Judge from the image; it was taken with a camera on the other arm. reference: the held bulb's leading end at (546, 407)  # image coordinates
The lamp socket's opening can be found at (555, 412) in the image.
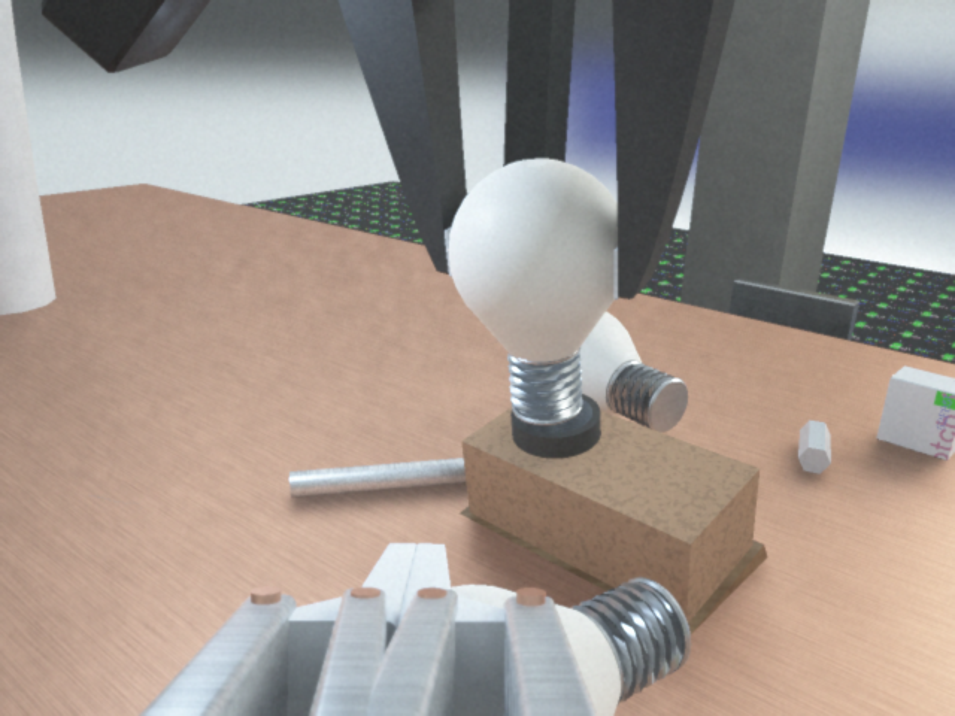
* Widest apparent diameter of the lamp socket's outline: 74 px
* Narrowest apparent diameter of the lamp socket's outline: 40 px
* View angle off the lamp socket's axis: 57.5 degrees
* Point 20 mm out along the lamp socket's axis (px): (553, 365)
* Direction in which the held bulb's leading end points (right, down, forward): [0.09, 0.88, 0.47]
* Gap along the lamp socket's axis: 5.8 mm
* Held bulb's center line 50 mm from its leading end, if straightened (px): (540, 279)
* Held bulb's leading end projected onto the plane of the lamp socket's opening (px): (547, 421)
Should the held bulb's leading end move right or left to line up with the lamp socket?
Right
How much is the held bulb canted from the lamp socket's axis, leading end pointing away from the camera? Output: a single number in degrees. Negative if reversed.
0.0
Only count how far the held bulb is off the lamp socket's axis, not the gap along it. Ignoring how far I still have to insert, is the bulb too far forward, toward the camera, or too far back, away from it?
It's too far forward.
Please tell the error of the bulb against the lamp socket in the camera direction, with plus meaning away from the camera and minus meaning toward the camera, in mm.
-5.6 mm
